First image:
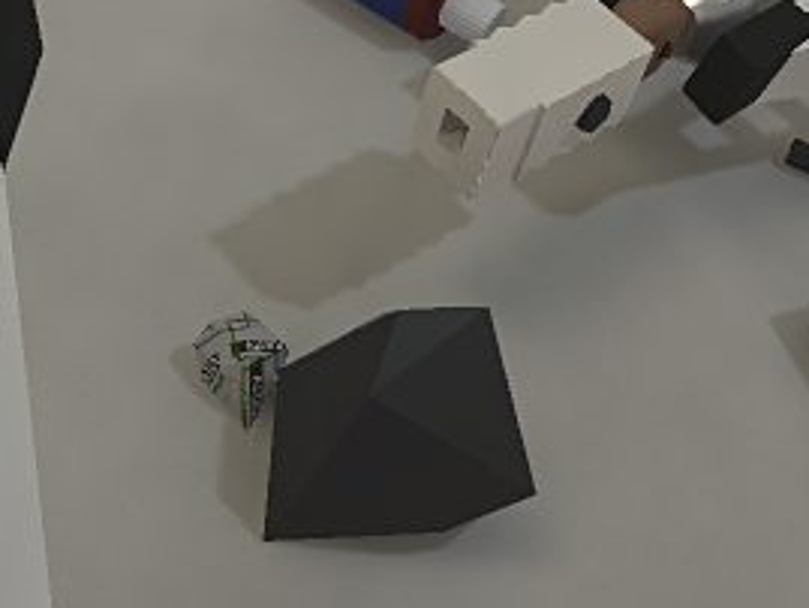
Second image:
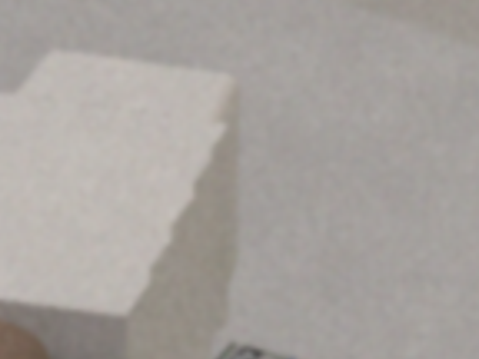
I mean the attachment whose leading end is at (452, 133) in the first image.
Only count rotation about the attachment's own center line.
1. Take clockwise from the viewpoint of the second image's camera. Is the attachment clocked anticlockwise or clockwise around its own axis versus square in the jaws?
clockwise
